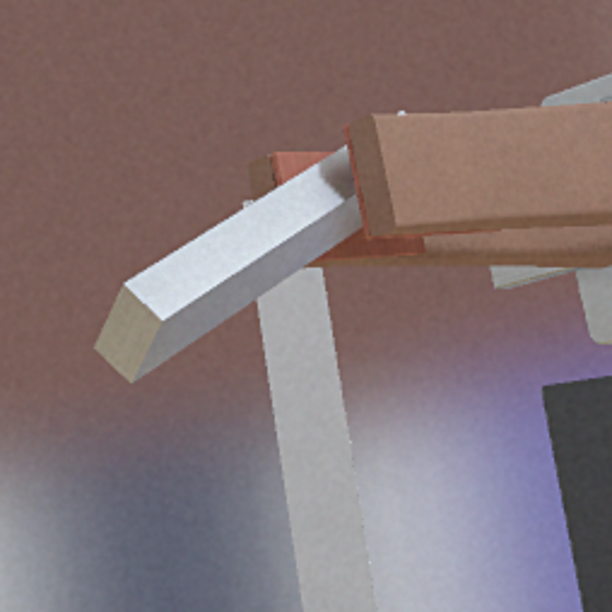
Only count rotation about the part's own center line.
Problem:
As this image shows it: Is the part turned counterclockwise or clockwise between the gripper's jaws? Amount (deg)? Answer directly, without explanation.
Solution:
31 deg counterclockwise
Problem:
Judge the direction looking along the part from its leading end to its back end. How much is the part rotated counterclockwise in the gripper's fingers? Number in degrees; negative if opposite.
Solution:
+31
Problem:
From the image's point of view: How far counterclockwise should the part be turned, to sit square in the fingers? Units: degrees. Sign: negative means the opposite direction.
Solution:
-31
